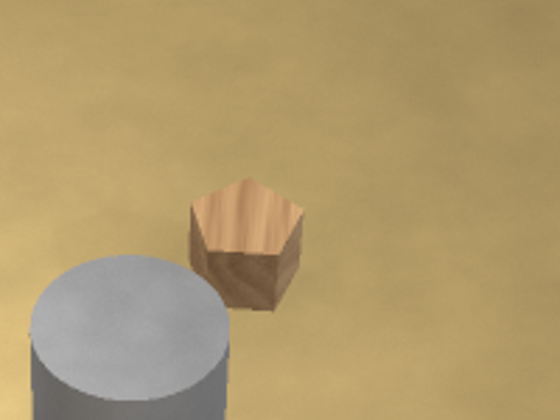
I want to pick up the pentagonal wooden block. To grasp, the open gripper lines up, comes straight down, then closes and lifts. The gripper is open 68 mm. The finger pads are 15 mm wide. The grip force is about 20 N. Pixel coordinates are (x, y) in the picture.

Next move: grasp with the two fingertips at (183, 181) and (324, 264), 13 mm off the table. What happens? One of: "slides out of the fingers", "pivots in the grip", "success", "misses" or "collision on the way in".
success
